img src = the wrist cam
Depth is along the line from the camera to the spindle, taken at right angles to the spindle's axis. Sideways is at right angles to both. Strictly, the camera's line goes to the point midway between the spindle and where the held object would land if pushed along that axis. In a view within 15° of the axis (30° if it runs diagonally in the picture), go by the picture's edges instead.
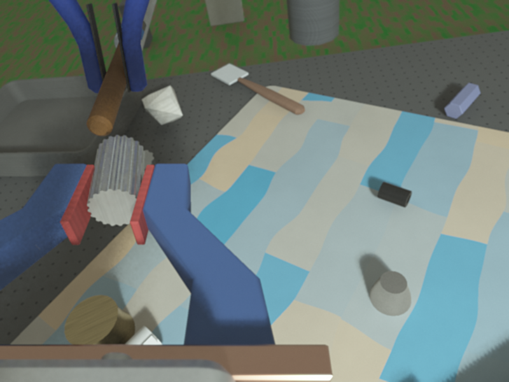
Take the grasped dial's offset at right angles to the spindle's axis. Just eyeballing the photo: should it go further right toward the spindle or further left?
It should go further left.

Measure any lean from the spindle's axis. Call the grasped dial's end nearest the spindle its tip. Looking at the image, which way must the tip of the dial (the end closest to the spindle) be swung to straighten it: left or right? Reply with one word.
right

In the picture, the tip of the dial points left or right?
left

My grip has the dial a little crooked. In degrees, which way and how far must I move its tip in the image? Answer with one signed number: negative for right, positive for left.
-5°
